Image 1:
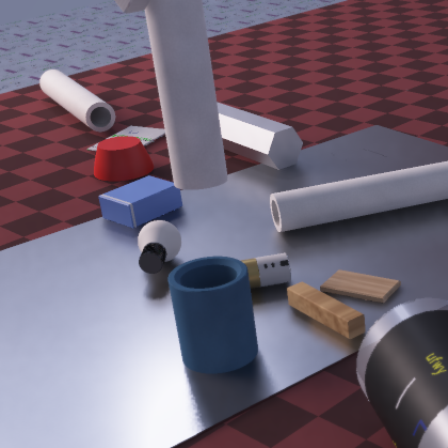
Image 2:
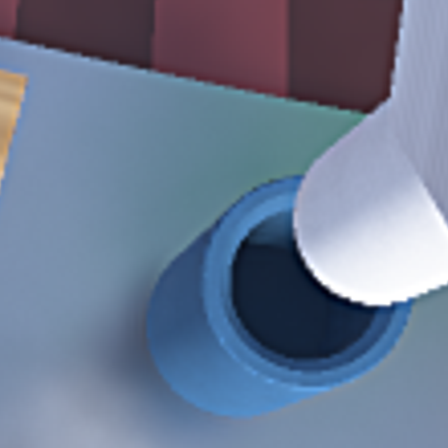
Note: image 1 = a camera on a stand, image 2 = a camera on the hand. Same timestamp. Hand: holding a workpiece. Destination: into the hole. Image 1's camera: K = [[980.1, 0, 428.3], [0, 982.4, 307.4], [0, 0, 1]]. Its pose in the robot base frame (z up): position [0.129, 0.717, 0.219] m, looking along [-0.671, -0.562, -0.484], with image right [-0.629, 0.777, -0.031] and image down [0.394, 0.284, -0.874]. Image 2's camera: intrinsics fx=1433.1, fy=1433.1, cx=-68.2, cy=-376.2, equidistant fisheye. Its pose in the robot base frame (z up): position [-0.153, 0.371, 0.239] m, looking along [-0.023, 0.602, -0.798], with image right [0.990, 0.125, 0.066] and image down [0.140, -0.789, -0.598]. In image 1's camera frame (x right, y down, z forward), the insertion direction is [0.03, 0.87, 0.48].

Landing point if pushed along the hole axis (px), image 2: (285, 281)
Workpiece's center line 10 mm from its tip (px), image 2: (404, 202)
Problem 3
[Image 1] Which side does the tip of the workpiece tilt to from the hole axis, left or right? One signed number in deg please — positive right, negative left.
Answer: 0.2
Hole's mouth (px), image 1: (207, 273)
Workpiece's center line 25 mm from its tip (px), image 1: (191, 119)
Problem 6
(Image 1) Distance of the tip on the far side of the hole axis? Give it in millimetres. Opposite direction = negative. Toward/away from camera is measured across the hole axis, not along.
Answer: 2.5
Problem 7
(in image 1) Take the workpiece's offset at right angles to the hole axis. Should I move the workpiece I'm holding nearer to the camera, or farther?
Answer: I should move it nearer.
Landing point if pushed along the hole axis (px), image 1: (214, 269)
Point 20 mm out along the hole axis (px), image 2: (356, 250)
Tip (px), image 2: (378, 217)
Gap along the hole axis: 38.8 mm
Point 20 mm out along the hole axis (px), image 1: (201, 228)
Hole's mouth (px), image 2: (310, 280)
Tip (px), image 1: (201, 181)
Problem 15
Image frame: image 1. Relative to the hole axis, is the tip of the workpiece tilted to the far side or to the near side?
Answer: Near side
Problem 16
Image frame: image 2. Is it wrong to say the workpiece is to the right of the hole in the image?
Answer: Yes
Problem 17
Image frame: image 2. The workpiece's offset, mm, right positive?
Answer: -3.8 mm
